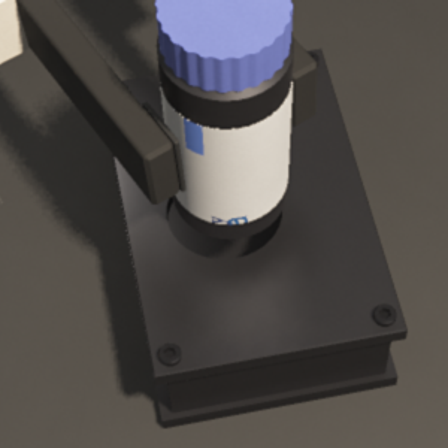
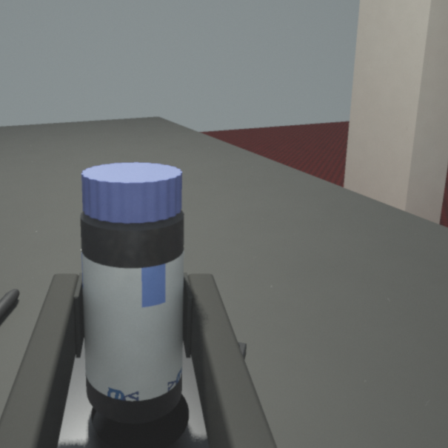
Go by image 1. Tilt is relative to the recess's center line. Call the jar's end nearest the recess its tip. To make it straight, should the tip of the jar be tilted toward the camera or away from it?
The tip should be tilted 3° toward the camera.

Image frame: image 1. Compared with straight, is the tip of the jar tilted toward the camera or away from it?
The tip is tilted 3° away from the camera.

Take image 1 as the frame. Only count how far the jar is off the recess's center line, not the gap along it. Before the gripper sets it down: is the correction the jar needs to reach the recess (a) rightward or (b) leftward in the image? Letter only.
b

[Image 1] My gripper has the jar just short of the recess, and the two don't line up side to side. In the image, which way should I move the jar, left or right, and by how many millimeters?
Left, 1.9 mm
